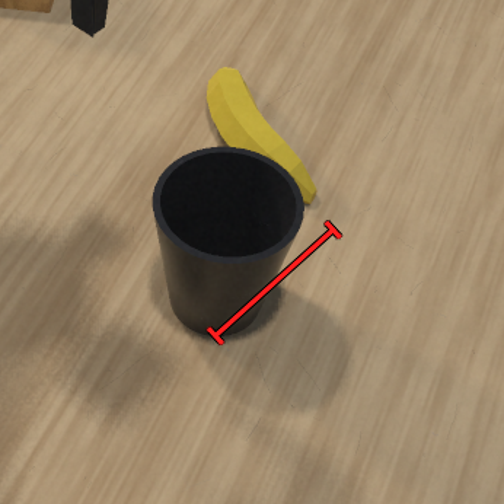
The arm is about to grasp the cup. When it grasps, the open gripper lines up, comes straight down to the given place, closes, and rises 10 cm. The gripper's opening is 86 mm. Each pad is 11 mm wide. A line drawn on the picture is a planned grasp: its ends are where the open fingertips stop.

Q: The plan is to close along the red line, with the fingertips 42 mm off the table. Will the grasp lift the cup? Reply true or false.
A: false
